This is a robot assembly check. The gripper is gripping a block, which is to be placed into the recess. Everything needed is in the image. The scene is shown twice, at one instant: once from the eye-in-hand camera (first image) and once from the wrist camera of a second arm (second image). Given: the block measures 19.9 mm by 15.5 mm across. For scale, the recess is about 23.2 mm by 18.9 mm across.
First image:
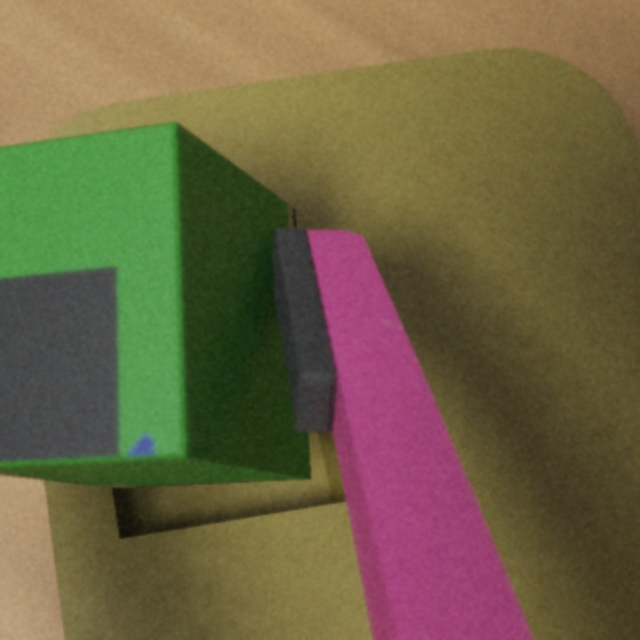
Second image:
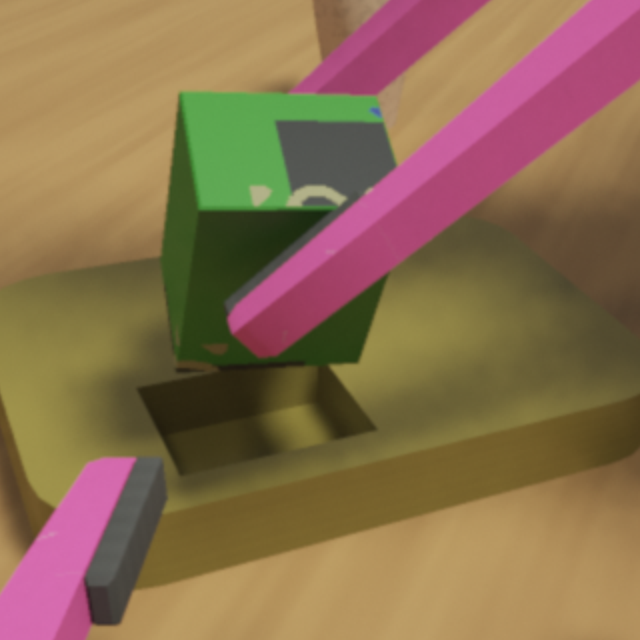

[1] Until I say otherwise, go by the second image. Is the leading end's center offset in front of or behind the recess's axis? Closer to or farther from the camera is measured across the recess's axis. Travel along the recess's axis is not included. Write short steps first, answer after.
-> The second image: leading end at [258, 312], recess at [255, 408]
The first image: leading end at [205, 348], recess at [208, 379]
Let g be the gap along the axis, d the offset away from the second image's camera, and s the offset to the right in the second image
s ≈ 0.6 mm
In the second image it looks 10.6 mm out along the axis: 0.83 g + 0.56 d = 10.6
In the first image it looks -0.8 mm across the axis (right is positive): 0.99 d + 0.11 s = -0.8
Solving: g = 13.4 mm, d = -0.9 mm
=> in front
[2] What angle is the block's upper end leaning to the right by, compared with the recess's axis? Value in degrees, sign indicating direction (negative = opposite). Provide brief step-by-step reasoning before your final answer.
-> Leading end at [258, 312]
20 mm back along its center line: [285, 187]
If it were straight, that would be at [254, 143]
The difference has a component of 29.1 px to the right
At about 10.03 px/mm, that's 29.1 / 10.03 = 2.9 mm
Its upper end leans asin(2.9 / 20) = 8° that way, so its leading end points to the left
=> 8
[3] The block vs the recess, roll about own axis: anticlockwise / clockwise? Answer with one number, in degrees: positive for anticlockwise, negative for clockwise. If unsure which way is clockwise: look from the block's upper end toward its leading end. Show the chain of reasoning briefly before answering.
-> Across its leading end, its midline runs from [167, 316] to [344, 309]
Matched to the recess, that would run from [170, 327] to [341, 299]
So it's rolled about 9° clockwise
=> -9
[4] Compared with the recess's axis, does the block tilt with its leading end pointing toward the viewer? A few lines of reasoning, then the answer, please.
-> If it were straight, the block would be seen about 61° from end-on
It's seen about 39° from end-on
Its upper end leans 61 - 39 = 22° toward the viewer, so its leading end points away from the viewer
=> no
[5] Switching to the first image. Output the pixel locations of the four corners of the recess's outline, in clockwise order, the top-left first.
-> [78, 264], [289, 232], [347, 501], [119, 539]
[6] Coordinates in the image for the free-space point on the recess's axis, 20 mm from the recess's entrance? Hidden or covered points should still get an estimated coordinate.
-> [223, 320]
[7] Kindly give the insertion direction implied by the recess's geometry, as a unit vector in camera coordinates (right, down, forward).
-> [0.00, 0.41, 0.91]
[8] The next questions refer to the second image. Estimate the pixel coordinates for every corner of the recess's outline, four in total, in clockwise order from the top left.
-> [136, 387], [318, 351], [378, 430], [180, 476]
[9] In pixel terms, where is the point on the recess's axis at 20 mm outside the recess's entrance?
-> [251, 255]
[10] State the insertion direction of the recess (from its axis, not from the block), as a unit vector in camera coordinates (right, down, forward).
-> [-0.06, 0.87, 0.49]
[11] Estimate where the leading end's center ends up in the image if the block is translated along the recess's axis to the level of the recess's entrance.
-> [260, 412]
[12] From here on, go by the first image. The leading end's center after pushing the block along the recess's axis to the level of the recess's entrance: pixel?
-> [197, 384]
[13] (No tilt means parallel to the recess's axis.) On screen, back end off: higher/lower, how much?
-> Lower, 5°
